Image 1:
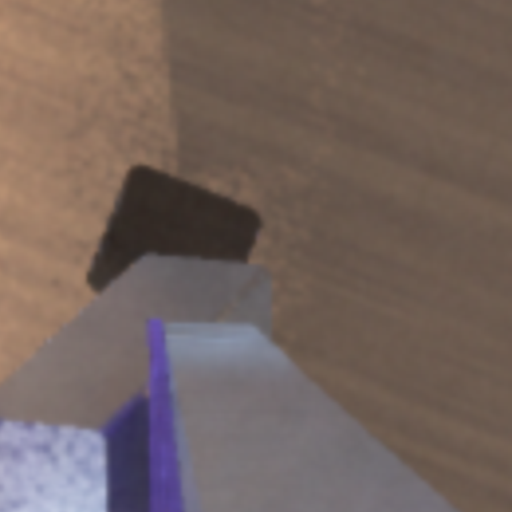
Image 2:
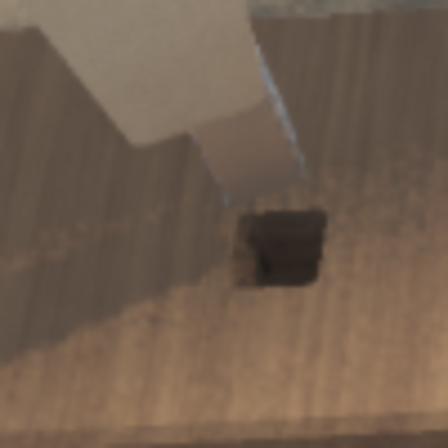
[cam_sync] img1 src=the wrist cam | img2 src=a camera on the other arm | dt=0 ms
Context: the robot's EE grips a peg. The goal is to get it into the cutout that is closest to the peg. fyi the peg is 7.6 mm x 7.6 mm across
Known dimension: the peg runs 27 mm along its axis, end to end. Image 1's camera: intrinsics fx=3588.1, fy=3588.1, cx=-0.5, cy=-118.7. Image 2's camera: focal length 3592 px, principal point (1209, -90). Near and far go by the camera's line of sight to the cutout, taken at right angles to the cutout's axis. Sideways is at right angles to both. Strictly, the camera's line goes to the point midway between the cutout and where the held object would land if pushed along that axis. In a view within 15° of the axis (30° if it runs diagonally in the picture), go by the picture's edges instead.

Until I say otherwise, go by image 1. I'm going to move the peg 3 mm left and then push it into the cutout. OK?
No. Tilt the peg's back end 9.9° right and 4.9° closer to the camera, pivoting on its tip. Twist it 21.3° clockwise, as seen from its back end. Then make that move, and guide it straight in.
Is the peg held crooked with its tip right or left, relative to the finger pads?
Right
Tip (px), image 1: (205, 326)
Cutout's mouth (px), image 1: (173, 250)
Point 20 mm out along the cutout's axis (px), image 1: (125, 358)
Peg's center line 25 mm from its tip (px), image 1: (48, 481)
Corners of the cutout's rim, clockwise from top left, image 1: (132, 158), (266, 213), (215, 342), (81, 287)
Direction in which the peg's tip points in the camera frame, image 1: [0.36, -0.19, 0.91]
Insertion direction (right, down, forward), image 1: [0.17, -0.18, 0.97]
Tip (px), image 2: (256, 158)
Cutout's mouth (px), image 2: (278, 248)
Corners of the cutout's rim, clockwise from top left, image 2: (239, 213), (328, 208), (317, 285), (226, 289)
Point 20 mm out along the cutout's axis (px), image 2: (220, 125)
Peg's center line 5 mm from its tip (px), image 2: (245, 135)
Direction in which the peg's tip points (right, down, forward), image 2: [-0.04, 0.47, 0.88]
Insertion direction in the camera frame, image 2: [0.05, 0.61, 0.79]
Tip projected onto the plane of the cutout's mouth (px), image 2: (283, 218)
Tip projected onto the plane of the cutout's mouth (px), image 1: (225, 274)
